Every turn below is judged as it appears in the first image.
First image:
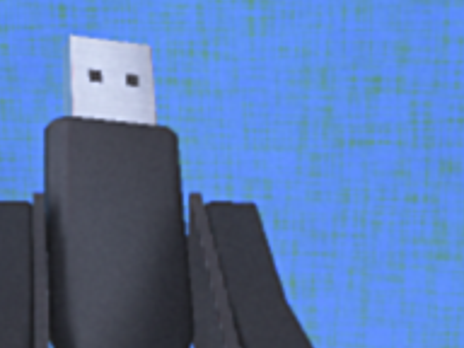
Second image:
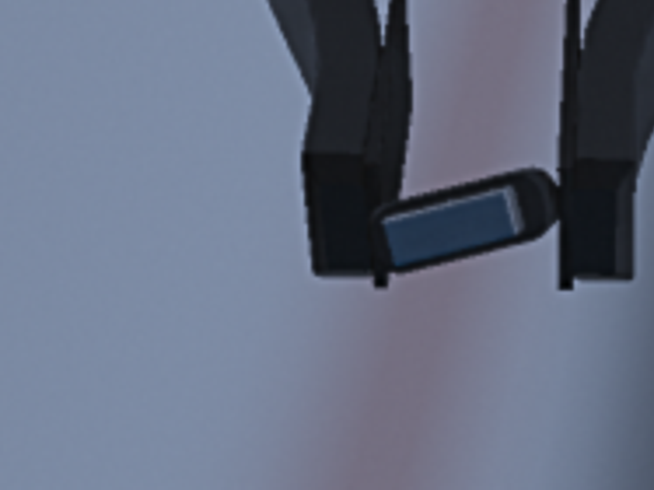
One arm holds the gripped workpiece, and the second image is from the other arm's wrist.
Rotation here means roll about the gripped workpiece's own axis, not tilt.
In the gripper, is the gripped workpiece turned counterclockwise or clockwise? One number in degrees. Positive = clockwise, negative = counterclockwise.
15

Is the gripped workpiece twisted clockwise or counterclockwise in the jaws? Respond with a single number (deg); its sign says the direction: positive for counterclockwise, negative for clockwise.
-15
